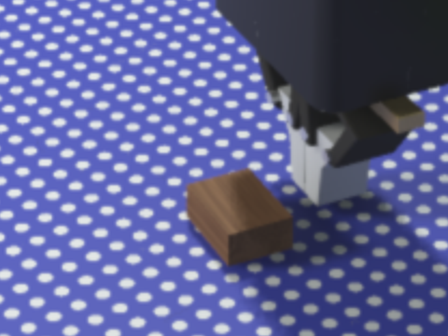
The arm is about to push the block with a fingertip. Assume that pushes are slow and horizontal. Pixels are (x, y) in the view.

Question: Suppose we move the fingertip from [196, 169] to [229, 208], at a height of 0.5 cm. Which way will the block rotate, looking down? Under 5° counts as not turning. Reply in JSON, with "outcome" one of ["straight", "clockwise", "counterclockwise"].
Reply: {"outcome": "straight"}
